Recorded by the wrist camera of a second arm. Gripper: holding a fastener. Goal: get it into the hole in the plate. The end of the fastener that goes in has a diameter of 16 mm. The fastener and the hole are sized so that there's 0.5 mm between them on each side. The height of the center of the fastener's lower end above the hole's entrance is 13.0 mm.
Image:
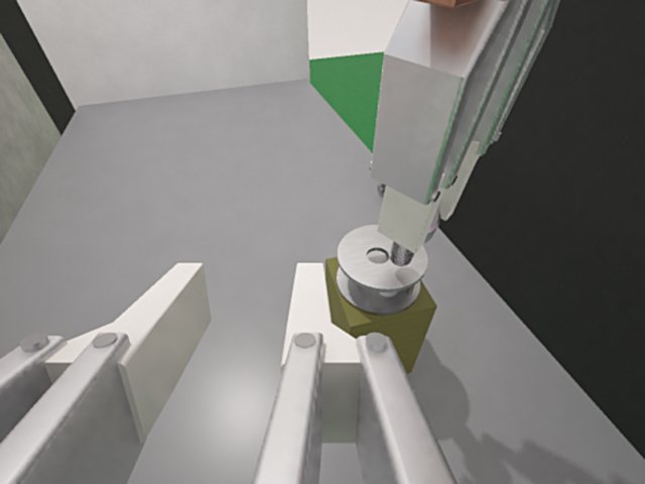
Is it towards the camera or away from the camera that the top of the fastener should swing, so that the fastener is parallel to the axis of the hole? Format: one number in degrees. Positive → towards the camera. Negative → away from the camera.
-18

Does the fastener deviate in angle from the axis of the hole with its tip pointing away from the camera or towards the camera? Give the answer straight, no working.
away

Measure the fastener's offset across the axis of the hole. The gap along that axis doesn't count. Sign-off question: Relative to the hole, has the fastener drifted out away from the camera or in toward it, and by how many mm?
In toward the camera, 10 mm

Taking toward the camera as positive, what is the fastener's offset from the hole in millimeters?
10 mm

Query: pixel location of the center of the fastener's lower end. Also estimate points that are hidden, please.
[400, 256]

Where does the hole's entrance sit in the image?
[377, 255]

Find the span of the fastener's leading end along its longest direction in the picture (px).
22 px

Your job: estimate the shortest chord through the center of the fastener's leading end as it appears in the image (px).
19 px

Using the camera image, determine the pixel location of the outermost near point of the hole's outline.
[376, 263]

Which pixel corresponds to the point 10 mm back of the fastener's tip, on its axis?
[403, 249]

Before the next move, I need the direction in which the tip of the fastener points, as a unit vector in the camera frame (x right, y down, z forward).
[0.04, 0.47, 0.88]

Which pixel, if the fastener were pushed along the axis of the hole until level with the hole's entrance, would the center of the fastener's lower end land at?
[397, 269]

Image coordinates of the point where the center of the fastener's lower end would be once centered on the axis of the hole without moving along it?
[379, 242]
